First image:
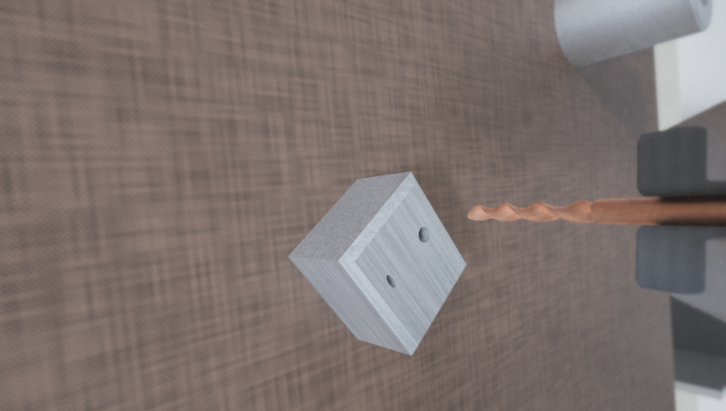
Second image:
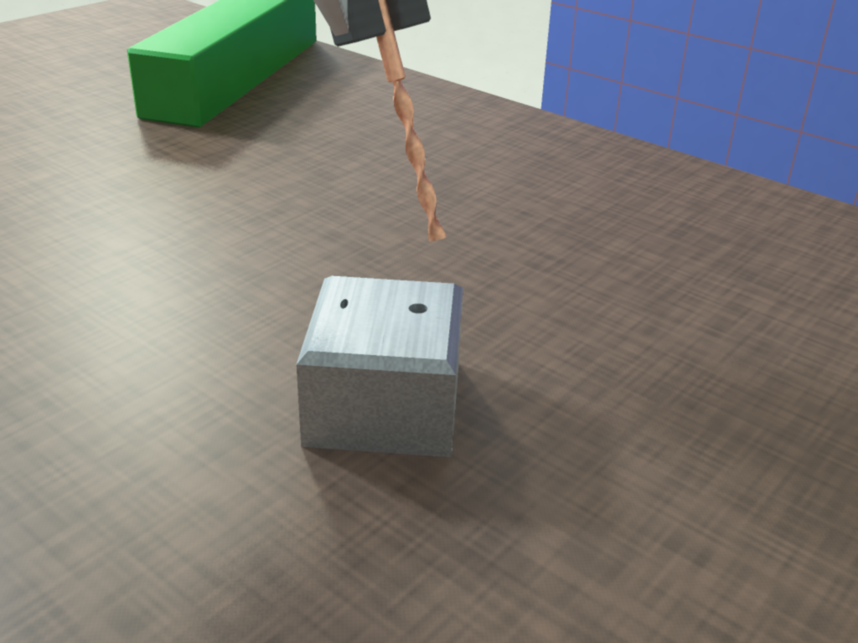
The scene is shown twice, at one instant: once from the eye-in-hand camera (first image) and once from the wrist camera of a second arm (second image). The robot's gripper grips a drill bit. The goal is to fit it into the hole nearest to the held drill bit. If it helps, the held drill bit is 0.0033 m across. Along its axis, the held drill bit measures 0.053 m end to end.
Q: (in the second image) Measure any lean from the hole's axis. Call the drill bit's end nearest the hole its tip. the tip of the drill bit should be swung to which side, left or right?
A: left
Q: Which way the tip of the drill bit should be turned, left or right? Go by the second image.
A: It should be turned to the left.
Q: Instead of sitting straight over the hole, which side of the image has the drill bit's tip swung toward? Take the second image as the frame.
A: Right
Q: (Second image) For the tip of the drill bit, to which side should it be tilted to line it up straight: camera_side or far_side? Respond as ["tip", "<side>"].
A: ["tip", "far_side"]
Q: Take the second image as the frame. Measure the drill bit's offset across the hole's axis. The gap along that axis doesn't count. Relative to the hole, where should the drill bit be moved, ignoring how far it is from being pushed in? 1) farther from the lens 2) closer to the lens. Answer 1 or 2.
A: 2
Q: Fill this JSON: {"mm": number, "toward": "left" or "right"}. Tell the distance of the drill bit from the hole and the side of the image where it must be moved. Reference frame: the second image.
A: {"mm": 3.2, "toward": "left"}
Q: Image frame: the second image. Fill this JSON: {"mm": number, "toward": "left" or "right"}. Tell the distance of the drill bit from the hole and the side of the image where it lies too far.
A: {"mm": 3.2, "toward": "right"}
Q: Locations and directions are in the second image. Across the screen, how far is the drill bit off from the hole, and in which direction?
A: 3.2 mm to the right
